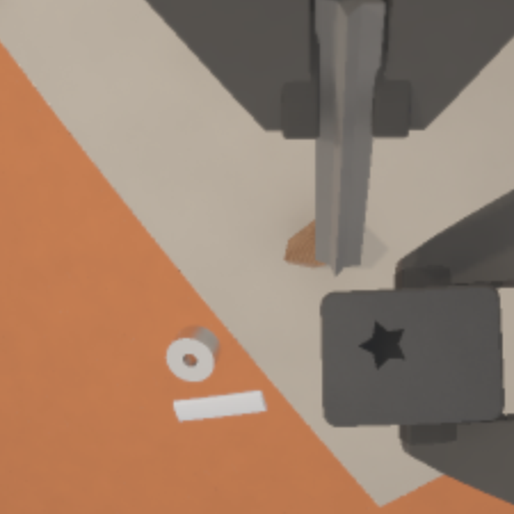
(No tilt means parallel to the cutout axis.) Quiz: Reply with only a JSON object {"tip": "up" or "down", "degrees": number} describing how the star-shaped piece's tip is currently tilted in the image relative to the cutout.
{"tip": "down", "degrees": 21}
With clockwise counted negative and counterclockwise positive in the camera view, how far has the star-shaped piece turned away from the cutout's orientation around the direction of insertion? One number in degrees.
+8°
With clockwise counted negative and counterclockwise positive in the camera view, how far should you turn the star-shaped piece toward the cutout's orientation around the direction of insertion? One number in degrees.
-8°
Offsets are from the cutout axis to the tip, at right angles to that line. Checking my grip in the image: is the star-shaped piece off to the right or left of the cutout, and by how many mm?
Left, 9 mm
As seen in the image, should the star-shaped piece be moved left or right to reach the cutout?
Right
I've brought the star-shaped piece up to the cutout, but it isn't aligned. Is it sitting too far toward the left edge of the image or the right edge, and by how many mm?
The left edge, 9 mm
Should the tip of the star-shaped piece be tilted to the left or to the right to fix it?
The tip should be tilted to the right.
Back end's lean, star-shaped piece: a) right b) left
a
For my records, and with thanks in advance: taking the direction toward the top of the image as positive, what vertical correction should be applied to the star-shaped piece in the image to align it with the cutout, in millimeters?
-18 mm
